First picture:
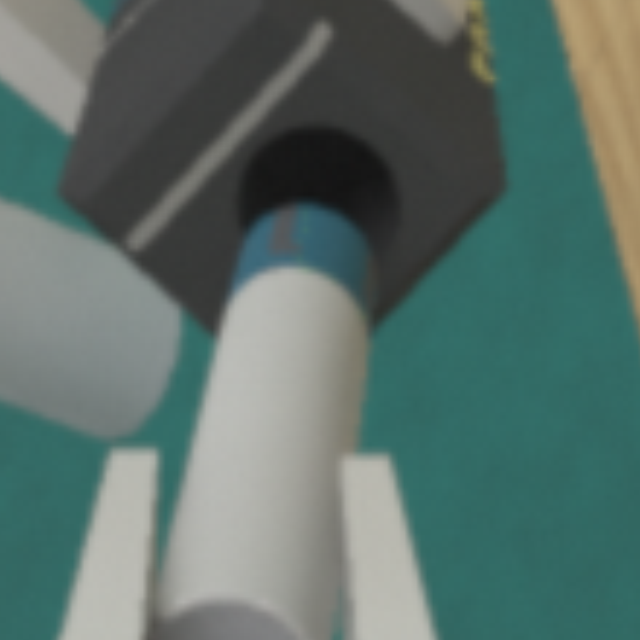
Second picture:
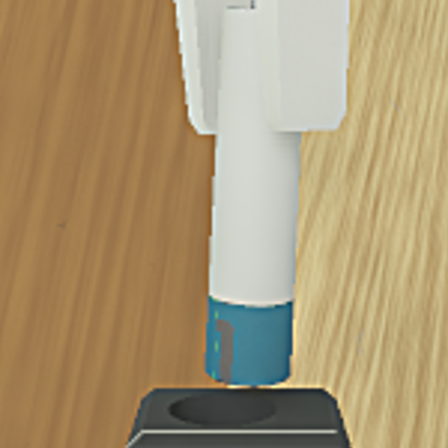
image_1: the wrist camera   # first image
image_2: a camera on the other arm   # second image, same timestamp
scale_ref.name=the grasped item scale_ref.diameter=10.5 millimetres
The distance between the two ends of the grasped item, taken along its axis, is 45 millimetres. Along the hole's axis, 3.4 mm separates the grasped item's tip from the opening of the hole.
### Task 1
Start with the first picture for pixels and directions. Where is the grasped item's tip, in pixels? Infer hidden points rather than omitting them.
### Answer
(308, 271)

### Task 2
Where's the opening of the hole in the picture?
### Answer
(318, 206)

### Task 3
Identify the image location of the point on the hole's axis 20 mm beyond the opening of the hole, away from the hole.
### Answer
(311, 350)

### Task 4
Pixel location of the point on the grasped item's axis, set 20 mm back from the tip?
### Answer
(279, 428)

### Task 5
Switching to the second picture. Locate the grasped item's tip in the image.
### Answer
(247, 374)

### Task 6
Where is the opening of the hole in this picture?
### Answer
(222, 408)

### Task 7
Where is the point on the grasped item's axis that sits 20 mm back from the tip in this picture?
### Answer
(255, 205)

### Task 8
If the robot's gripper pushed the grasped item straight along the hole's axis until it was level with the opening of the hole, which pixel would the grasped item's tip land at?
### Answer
(247, 404)

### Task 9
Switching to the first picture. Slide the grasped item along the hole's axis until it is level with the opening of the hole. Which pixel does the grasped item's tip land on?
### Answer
(309, 248)

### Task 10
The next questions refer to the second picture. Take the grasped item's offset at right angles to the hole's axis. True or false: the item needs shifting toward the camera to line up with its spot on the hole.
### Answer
True

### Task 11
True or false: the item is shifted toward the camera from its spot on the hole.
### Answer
False

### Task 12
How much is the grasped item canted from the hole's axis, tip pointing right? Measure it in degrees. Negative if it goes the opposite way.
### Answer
-2.8

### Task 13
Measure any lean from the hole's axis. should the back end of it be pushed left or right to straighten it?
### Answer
left

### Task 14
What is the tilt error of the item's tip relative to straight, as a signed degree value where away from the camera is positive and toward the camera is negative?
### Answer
+2.7°

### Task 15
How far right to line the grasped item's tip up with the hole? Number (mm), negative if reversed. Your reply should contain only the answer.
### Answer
-3

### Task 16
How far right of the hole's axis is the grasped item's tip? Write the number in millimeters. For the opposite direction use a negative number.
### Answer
3
